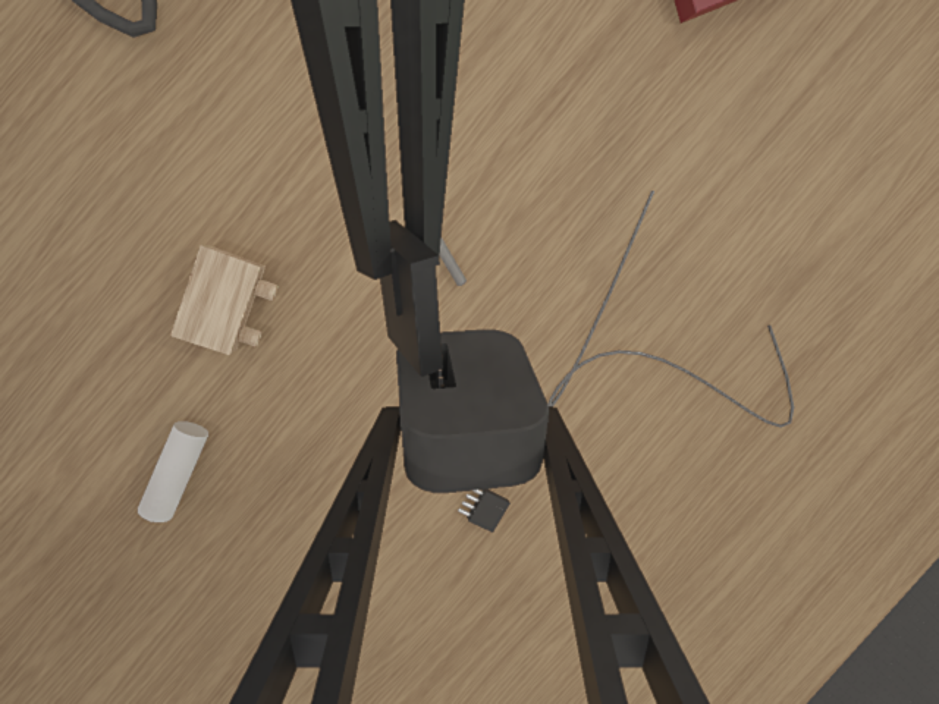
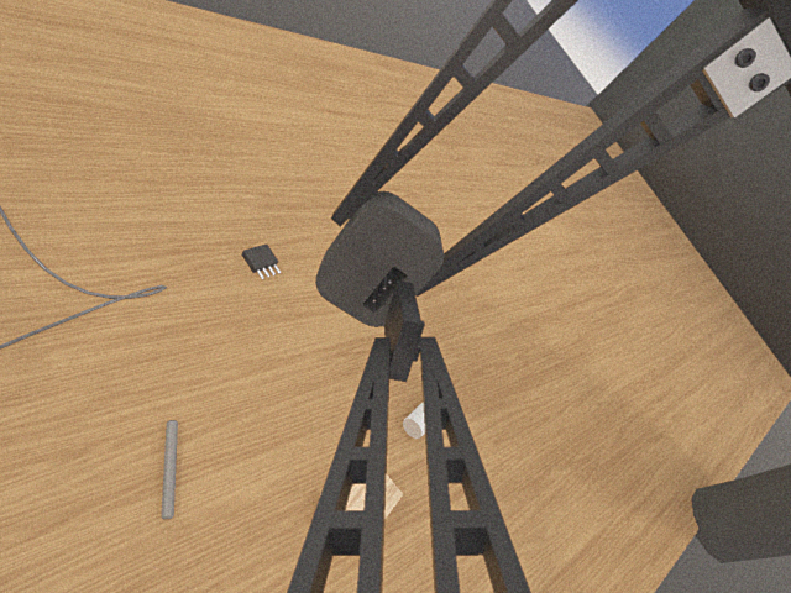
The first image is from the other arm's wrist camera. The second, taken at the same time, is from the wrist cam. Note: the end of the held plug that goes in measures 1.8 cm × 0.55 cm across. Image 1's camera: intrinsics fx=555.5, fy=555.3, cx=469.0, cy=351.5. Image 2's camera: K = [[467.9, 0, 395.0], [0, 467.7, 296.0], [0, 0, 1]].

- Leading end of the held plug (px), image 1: (414, 352)
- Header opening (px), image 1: (439, 364)
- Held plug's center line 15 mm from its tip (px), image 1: (408, 296)
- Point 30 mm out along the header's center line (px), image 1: (437, 243)
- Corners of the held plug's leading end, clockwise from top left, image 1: (387, 337), (407, 329), (443, 369), (421, 378)
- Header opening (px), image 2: (384, 290)
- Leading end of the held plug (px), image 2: (398, 305)
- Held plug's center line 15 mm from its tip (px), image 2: (401, 328)
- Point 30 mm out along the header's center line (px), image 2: (380, 340)
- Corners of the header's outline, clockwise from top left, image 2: (393, 265), (407, 275), (375, 314), (361, 305)
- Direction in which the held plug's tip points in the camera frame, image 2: [-0.07, -0.45, 0.89]
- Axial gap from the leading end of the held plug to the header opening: 3.9 mm
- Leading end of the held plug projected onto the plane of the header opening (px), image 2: (398, 299)
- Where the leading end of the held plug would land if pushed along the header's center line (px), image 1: (414, 366)

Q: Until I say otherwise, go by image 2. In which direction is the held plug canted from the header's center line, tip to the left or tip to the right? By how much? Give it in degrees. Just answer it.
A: 4° left

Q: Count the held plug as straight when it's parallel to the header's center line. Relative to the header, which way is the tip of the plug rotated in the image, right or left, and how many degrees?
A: Left, 4 degrees

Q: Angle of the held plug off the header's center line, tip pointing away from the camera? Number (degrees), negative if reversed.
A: 1

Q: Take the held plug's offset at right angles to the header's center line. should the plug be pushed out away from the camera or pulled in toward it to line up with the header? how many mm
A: pulled in toward the camera, 3.2 mm

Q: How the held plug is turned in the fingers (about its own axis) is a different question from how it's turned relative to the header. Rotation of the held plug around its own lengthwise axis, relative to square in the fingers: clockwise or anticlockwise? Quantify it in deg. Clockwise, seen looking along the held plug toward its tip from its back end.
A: 15° clockwise

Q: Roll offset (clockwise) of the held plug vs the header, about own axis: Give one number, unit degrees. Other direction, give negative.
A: -22

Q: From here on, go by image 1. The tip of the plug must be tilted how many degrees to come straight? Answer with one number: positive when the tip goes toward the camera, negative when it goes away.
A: +4°
